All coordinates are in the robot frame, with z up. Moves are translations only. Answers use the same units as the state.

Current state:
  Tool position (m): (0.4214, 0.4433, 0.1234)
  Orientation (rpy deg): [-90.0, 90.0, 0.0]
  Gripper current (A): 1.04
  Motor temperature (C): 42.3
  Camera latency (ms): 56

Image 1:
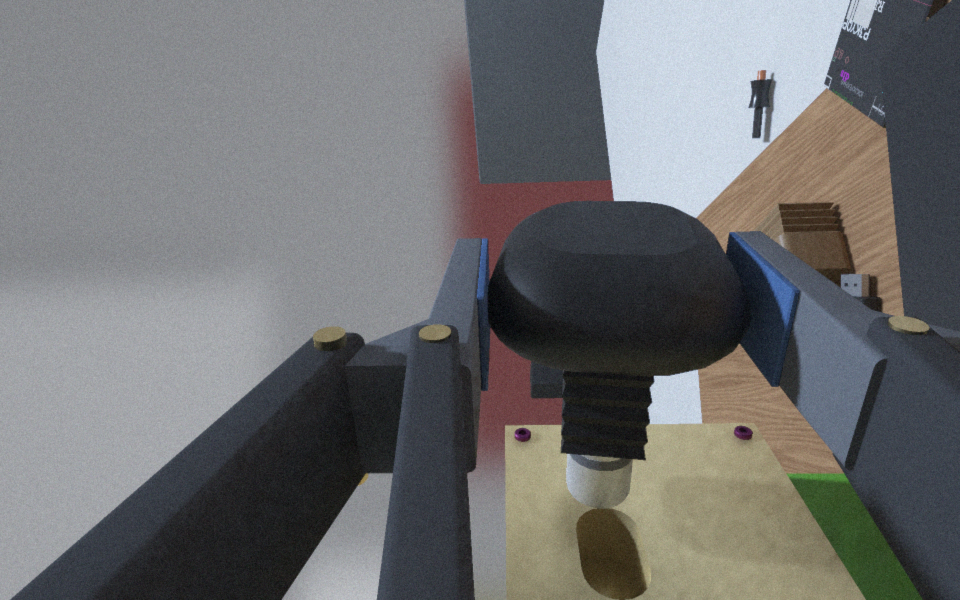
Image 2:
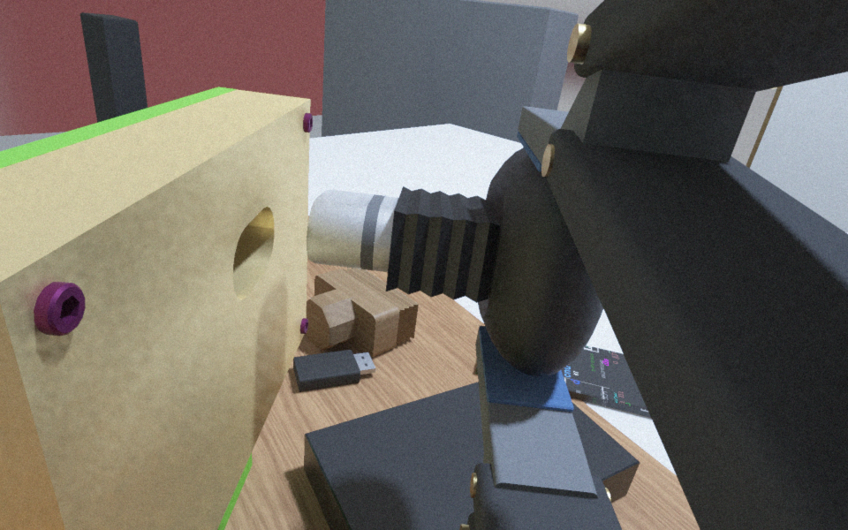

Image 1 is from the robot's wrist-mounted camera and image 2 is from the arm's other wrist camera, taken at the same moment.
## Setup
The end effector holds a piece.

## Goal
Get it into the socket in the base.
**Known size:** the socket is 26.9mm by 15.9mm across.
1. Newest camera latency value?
56 ms

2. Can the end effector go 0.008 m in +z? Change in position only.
(0.0000, 0.0000, 0.0080)
